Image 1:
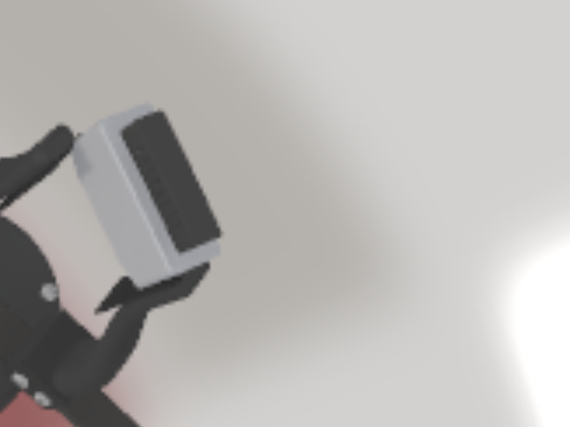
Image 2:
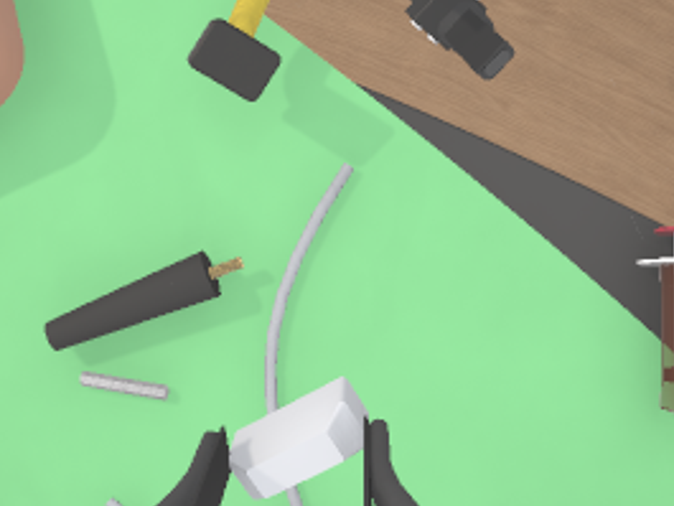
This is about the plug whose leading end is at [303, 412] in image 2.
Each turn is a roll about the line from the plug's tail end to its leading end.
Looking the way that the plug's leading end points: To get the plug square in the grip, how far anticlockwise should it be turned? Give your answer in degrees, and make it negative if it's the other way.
-25
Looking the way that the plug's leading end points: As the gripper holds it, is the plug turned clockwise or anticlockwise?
anticlockwise
